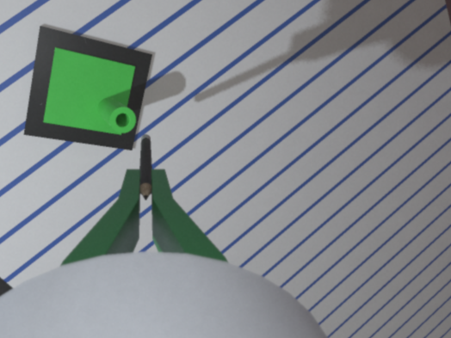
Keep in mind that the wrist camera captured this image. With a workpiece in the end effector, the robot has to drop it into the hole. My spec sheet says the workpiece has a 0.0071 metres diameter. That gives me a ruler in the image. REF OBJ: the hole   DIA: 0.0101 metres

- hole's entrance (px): [122, 120]
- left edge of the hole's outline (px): [116, 120]
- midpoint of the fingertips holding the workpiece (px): [145, 187]
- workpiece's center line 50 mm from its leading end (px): [145, 157]
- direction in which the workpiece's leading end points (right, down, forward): [-0.08, -0.28, 0.96]
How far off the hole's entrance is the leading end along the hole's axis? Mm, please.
Unclear from this far: about 1 to 30 mm. A closer look would help.
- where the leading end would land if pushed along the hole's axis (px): [144, 137]
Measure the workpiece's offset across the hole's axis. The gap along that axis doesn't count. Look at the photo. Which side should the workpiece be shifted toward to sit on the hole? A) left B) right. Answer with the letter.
A
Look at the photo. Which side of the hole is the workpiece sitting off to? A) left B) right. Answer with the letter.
B
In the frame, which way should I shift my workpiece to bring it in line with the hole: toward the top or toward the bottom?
top
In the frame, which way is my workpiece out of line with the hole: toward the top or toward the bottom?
bottom
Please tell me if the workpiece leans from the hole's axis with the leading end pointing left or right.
right
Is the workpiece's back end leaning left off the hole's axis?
yes
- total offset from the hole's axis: 21.2 mm
